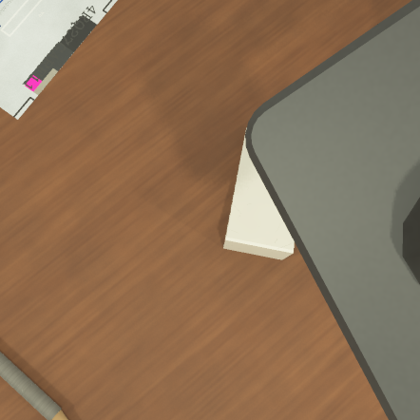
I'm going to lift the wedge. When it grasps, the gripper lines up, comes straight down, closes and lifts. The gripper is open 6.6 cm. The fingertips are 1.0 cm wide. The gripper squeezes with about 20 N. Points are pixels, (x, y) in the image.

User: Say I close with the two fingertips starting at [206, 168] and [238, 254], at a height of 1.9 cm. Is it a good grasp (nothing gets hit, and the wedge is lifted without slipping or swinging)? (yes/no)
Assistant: no
